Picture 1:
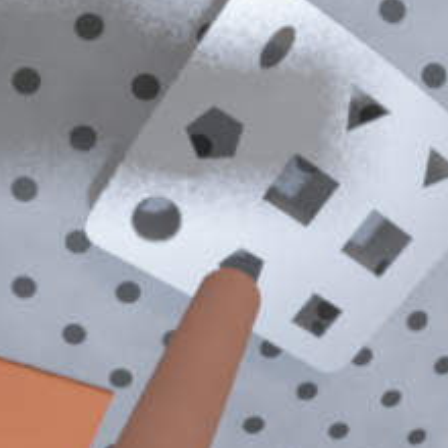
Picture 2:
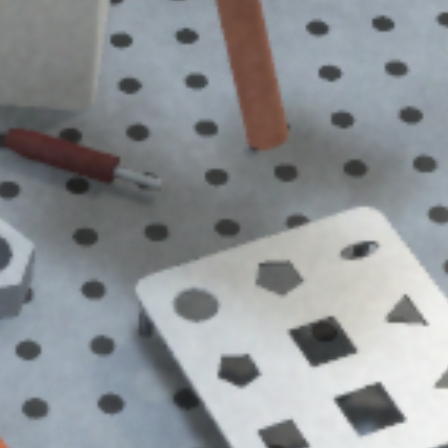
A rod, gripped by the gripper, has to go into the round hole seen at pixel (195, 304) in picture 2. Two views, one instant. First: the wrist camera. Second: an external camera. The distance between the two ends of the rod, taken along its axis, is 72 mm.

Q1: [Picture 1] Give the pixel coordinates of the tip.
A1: [229, 297]
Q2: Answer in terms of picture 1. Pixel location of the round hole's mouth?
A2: [156, 220]
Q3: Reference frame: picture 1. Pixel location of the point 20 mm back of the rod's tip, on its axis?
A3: [206, 350]
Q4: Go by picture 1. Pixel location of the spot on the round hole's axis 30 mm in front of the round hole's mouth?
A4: [161, 263]
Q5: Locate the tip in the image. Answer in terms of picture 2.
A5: [268, 137]
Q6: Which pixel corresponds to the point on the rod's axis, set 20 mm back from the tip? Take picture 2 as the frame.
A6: [256, 83]
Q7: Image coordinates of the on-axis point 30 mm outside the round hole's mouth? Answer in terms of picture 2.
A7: [203, 243]
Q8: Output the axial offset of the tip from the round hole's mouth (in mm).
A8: 72.7
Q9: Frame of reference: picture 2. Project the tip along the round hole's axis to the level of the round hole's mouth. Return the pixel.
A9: [244, 294]
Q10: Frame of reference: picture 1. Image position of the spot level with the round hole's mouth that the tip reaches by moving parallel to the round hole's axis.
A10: [195, 179]
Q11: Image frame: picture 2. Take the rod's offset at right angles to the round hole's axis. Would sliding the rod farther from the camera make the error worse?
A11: Yes
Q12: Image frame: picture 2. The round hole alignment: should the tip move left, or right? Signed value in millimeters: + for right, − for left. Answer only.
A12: -14.9
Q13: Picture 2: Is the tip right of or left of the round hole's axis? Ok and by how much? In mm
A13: 14.9 mm right
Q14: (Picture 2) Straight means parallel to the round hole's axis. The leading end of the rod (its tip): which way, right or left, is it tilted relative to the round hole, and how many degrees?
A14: Right, 17°
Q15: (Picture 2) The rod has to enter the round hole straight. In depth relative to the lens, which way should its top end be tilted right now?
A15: Toward the lens
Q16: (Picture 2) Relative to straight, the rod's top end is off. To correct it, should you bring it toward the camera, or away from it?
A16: toward
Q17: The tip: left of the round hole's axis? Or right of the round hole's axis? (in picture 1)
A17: right
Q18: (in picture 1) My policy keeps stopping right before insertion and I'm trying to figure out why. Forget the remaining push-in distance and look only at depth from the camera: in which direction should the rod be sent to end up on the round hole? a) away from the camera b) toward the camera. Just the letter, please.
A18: a
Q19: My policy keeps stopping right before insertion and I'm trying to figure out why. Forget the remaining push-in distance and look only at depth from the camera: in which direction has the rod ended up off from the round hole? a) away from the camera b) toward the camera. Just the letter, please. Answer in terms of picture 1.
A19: b
